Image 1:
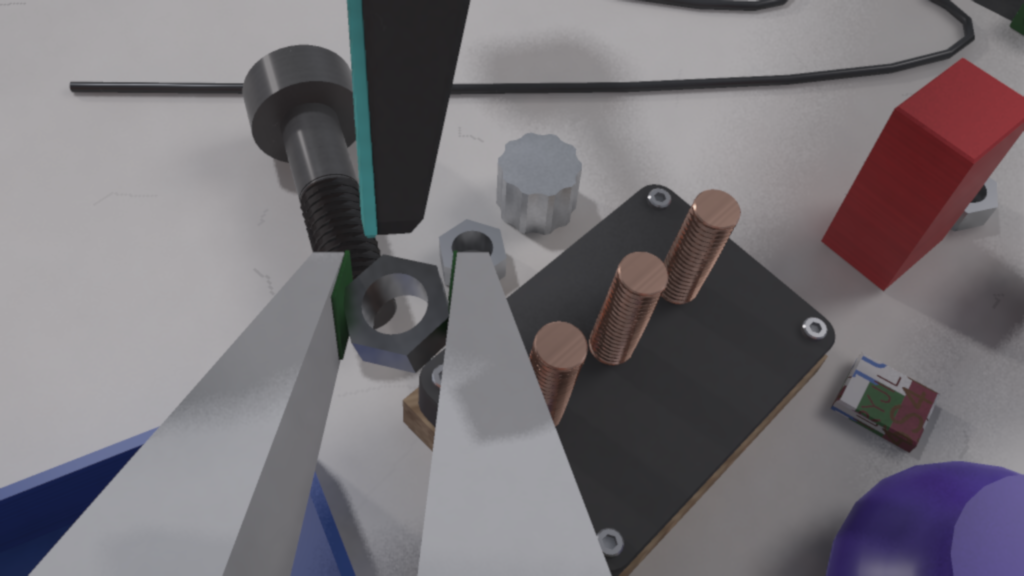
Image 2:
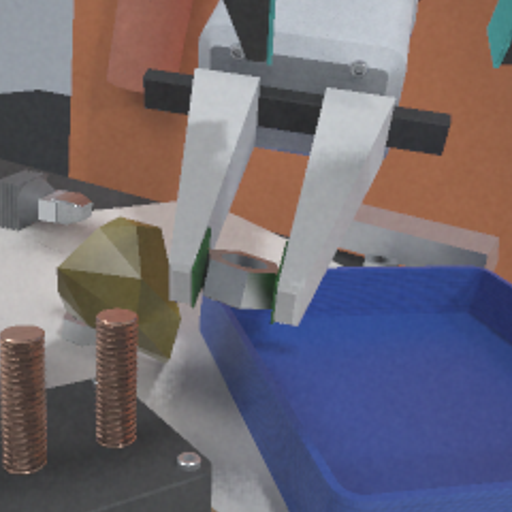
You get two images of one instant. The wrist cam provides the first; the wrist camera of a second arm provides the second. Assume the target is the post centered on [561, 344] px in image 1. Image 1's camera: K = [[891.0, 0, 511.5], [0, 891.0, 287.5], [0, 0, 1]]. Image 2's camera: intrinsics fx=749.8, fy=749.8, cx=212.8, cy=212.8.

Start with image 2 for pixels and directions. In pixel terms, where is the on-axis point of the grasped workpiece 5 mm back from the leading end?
(240, 275)

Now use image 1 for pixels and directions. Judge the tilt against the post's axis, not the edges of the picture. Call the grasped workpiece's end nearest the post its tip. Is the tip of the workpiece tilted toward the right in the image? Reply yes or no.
yes

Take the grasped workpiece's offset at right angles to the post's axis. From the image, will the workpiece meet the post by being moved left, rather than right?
No

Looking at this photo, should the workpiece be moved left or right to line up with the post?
It should be moved right.

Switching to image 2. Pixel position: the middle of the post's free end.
(116, 315)

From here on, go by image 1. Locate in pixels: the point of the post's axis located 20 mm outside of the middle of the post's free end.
(580, 289)

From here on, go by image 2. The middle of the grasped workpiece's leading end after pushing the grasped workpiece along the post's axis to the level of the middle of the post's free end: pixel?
(234, 326)

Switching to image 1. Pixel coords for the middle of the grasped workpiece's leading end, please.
(404, 324)

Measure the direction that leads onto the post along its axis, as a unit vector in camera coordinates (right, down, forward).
[-0.10, 0.49, 0.86]

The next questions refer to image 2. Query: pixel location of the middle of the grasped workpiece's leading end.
(235, 296)

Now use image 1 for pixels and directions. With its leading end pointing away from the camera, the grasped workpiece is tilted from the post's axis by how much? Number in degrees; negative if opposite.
6

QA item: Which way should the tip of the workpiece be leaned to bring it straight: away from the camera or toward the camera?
The tip should be leaned 6° toward the camera.

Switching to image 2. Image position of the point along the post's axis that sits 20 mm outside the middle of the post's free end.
(117, 232)

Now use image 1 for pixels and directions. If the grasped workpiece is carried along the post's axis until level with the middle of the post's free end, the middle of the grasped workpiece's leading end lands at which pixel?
(404, 342)

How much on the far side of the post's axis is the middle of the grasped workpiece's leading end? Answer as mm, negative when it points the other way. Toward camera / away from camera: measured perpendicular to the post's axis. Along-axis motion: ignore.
-4.8

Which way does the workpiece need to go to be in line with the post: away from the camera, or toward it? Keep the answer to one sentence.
It needs to go away from the camera.

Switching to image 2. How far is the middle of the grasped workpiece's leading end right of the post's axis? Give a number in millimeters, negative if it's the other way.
27.1
